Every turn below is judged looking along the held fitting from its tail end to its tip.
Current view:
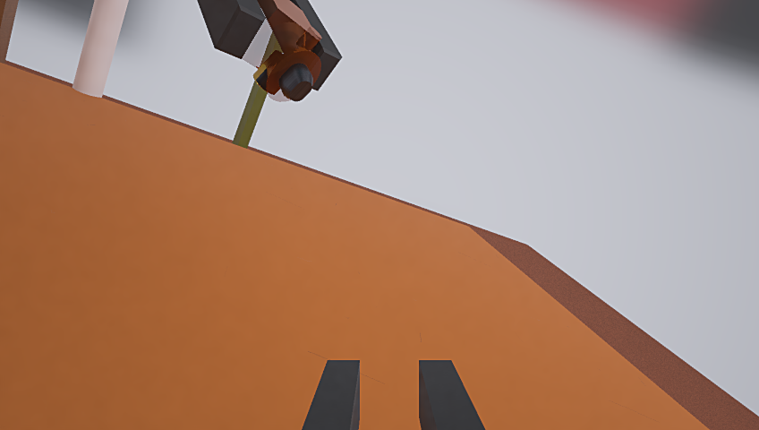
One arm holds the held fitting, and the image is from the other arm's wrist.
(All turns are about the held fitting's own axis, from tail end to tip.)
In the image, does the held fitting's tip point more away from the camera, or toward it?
Toward
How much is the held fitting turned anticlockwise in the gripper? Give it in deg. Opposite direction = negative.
10
